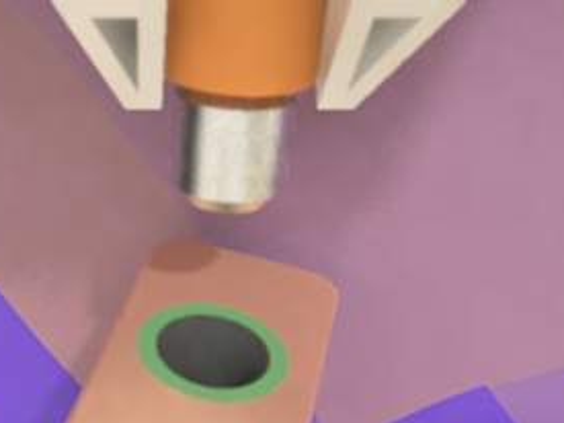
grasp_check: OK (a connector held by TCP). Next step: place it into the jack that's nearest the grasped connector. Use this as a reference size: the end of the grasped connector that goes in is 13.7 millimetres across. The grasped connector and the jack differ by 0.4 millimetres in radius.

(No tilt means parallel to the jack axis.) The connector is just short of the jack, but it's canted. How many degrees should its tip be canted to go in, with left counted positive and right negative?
+6°
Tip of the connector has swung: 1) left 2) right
2
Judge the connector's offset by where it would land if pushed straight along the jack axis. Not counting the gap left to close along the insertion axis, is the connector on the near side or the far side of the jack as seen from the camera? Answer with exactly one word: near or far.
far
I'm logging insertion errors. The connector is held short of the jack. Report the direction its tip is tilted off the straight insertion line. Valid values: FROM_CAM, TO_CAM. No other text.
TO_CAM
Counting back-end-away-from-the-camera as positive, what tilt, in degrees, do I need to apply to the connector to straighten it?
-8 degrees
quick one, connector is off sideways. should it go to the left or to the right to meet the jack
to the right
